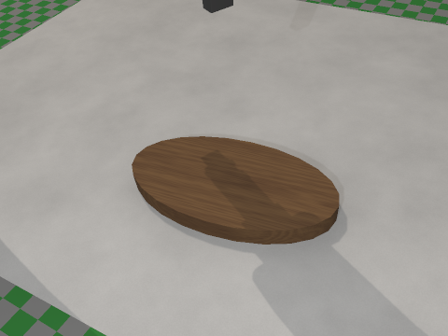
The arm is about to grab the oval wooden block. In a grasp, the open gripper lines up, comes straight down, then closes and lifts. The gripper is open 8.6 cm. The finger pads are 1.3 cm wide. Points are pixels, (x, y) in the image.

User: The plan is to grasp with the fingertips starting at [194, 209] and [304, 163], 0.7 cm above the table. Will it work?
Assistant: No
